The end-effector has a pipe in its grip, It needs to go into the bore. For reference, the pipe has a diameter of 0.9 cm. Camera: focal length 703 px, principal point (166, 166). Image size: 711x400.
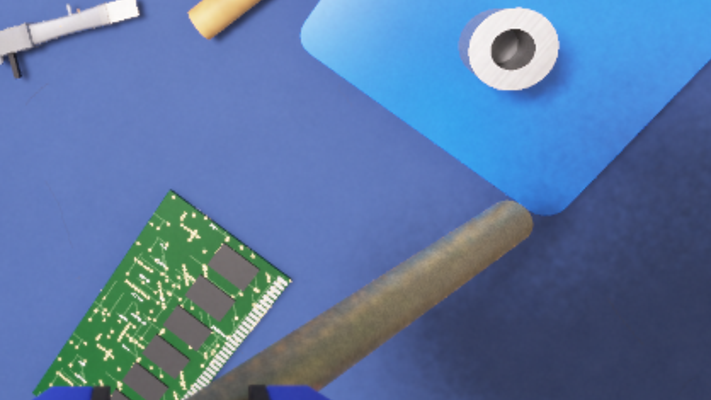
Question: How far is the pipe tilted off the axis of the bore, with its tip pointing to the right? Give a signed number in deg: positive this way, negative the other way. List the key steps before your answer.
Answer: Tip at (510, 221)
50 mm back along its center line: (374, 313)
If it were straight, that would be at (563, 320)
The difference has a component of 182.3 px to the left
At about 7.15 px/mm, that's 182.3 / 7.15 = 25.5 mm
Its rear end leans asin(25.5 / 50) = 31° that way, so its tip points to the right
Answer: 31

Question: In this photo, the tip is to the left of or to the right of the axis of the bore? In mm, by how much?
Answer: left, 0.2 mm

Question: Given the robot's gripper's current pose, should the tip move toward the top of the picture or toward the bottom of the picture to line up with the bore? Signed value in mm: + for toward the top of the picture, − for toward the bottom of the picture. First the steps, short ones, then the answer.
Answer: Tip at (510, 221), bore at (512, 49)
Gap along the axis ≈ 21.8 mm
Pushed straight in, it lands at (496, 195)
Its miss has a component of 146.4 px toward the bottom of the picture
Scale that way ≈ 4.32 px/mm
Offset = 146.4 / 4.32 = 33.9 mm
Answer: 33.9

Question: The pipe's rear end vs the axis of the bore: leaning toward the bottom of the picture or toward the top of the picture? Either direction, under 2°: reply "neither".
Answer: down
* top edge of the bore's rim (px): (515, 28)
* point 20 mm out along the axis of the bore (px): (528, 54)
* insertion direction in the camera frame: [0.30, -0.21, 0.93]
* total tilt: 32°
